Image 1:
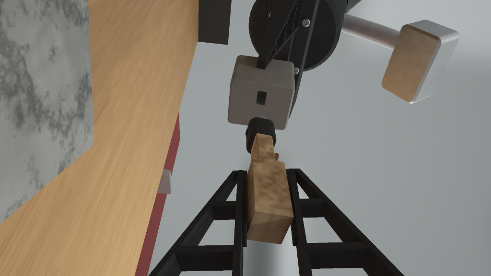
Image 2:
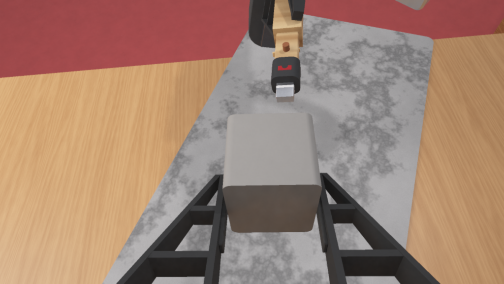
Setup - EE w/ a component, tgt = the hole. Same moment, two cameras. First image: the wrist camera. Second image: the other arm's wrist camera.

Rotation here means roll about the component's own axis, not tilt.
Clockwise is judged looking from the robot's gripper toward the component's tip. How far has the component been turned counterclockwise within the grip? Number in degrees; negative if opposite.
-17
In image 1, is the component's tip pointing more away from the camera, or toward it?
away
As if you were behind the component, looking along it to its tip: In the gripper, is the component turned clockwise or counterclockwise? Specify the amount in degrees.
17 degrees clockwise
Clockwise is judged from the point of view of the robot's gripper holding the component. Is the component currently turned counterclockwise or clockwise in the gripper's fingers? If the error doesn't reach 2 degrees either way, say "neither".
clockwise
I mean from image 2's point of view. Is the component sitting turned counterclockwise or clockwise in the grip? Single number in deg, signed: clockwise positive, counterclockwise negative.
-17
